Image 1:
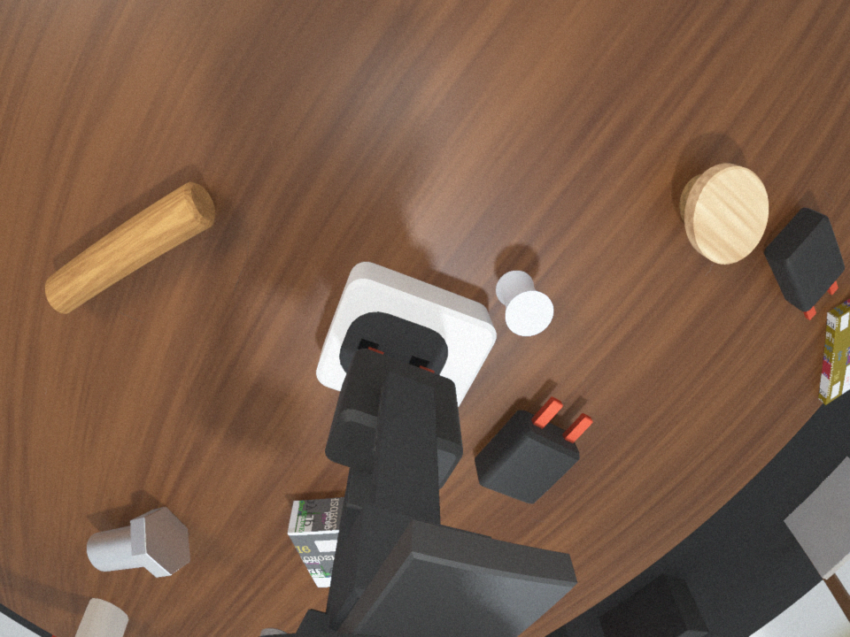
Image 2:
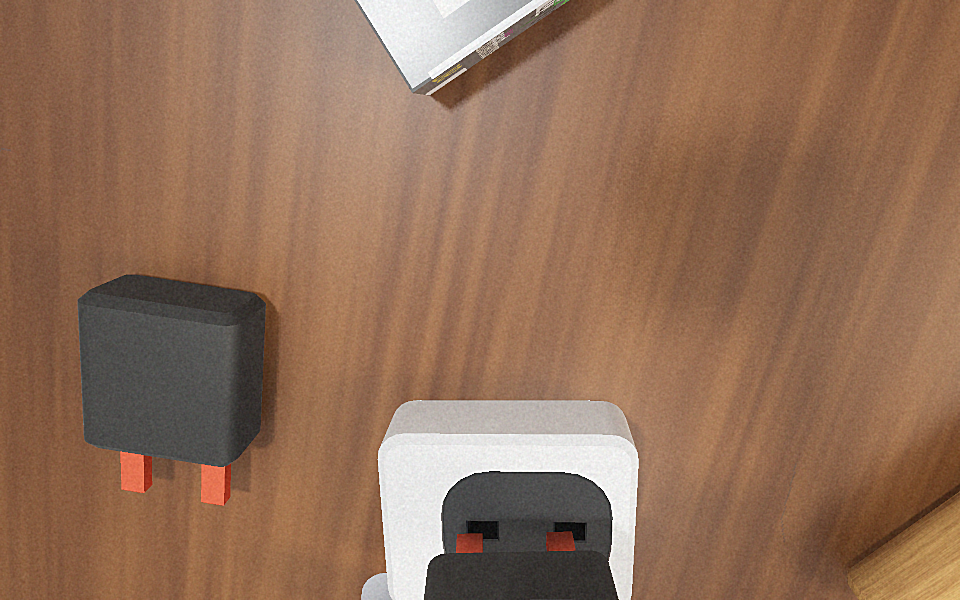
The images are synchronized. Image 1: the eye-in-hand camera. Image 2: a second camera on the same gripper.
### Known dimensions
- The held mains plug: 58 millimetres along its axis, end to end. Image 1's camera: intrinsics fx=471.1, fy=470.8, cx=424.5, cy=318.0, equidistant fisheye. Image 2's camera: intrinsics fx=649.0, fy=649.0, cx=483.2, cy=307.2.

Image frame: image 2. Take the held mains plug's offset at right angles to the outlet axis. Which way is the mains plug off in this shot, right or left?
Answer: It's off to the left.
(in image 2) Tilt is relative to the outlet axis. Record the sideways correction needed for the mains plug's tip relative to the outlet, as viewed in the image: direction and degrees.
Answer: Right, 3°
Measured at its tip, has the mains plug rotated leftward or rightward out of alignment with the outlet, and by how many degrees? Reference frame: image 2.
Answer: Leftward, 3°
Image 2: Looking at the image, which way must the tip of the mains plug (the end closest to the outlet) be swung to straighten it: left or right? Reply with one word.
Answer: right
